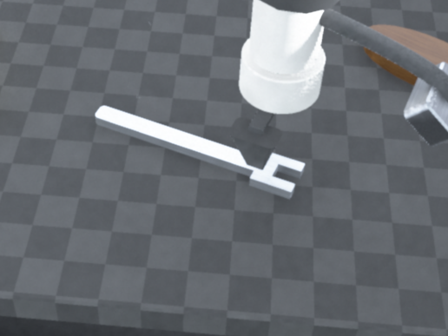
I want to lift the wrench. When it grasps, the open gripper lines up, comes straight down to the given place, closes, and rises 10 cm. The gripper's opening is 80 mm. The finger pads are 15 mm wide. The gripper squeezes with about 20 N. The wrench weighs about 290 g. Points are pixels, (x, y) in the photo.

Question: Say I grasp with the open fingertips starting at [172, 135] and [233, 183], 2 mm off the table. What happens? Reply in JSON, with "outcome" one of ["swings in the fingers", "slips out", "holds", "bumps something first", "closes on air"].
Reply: {"outcome": "bumps something first"}
